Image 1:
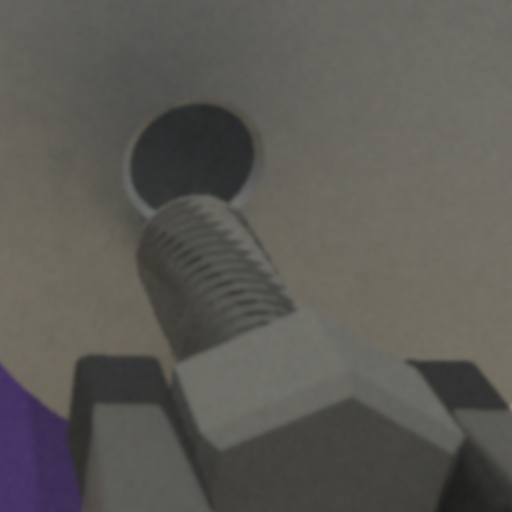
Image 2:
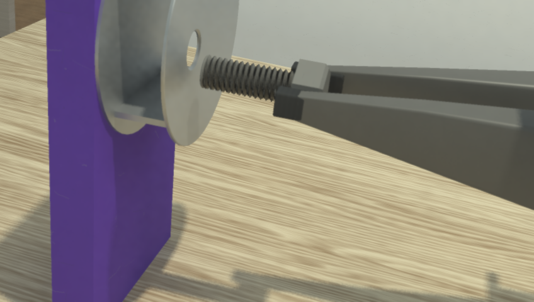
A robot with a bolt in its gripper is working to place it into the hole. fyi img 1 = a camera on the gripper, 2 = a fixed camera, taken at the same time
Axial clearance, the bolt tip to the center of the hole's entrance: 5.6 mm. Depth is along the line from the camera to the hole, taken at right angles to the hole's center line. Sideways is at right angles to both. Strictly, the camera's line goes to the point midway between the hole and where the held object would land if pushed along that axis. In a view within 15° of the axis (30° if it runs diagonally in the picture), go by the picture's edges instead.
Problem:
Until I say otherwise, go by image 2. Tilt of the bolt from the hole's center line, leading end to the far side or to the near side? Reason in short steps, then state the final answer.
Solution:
If it were straight, the bolt would be seen about 73° from end-on
It's seen about 76° from end-on
Its back end leans 76 - 73 = 3° to the far side, so its leading end points to the near side
Answer: Near side
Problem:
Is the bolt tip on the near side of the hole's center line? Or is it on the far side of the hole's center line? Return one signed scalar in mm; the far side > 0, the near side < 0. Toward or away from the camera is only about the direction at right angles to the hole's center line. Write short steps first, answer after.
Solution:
Image 2: leading end at (204, 71), hole at (194, 49)
Image 1: leading end at (191, 246), hole at (193, 165)
Let g be the gap along the axis, d the offset away from image 2's camera, and s the offset downward in image 2
s ≈ 8.8 mm
In image 2 it looks 6.4 mm out along the axis: 0.95 g + 0.3 d = 6.4
In image 1 it looks 9.6 mm out along the axis: 0.41 g + 0.74 d + 0.54 s = 9.6
Solving: g = 5.7 mm, d = 3.4 mm
Answer: 3.4
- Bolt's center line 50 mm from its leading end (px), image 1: (302, 466)
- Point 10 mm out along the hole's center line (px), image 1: (207, 193)
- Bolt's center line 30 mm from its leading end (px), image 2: (268, 83)
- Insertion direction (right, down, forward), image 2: [-0.96, -0.20, 0.20]
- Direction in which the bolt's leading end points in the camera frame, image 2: [-0.97, -0.20, 0.15]
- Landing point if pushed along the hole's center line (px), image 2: (193, 69)
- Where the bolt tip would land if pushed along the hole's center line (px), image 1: (183, 229)
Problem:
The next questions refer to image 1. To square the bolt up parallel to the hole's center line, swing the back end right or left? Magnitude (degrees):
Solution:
Left, 1°
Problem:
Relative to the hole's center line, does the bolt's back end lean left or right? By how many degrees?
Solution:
Right, 1°
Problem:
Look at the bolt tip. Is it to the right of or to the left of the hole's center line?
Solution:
Left
